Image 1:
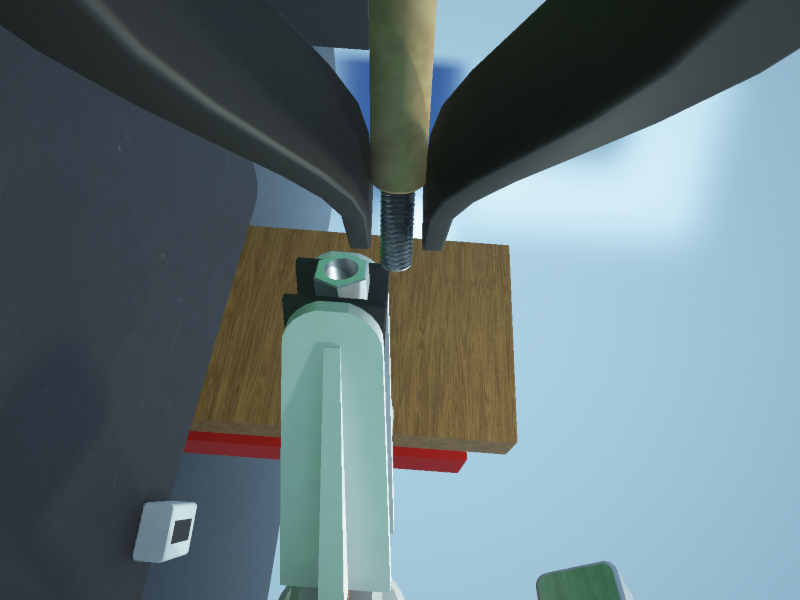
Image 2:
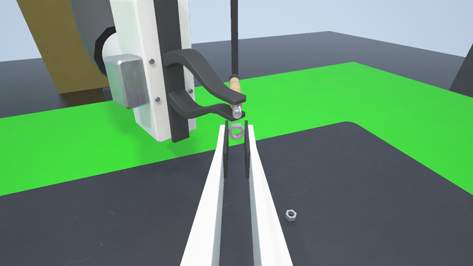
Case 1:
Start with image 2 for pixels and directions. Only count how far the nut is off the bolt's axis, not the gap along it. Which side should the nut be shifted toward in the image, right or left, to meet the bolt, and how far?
Right, 1.4 mm
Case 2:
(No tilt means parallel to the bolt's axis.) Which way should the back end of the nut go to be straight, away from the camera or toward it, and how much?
Away from the camera, 2 degrees.
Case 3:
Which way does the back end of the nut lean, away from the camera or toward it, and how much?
Toward the camera, 2 degrees.
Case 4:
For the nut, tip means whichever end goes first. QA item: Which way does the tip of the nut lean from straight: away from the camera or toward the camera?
The tip leans 2° away from the camera.
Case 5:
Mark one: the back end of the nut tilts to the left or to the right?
right
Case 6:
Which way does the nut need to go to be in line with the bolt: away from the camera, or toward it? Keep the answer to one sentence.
It needs to go toward the camera.
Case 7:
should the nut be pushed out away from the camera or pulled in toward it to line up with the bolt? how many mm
pulled in toward the camera, 10.1 mm
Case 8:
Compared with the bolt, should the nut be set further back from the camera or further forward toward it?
Further forward
